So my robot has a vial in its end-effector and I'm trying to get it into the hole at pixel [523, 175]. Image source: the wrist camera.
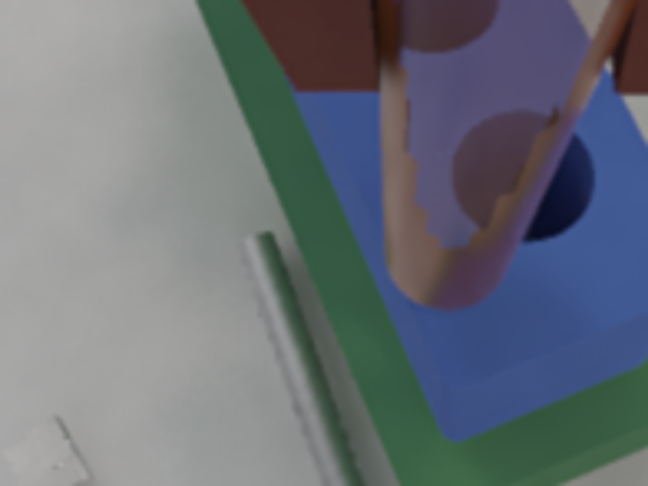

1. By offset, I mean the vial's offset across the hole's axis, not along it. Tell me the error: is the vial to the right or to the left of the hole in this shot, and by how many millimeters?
To the left, 10 millimeters
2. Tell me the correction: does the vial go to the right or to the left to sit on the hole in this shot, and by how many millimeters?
To the right, 10 millimeters
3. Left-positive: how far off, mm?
10 mm
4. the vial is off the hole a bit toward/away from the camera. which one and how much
toward, 15 mm
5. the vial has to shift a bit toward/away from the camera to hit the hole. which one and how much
away, 15 mm
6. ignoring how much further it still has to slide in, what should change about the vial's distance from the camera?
make it farther
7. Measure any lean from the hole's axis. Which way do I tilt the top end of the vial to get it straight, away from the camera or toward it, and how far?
Away from the camera, 4.3 degrees
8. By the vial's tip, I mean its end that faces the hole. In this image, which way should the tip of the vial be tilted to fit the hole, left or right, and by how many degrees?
Right, 3.3 degrees
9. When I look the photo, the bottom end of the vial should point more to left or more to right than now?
right
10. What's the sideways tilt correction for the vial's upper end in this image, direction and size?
Left, 3.3°
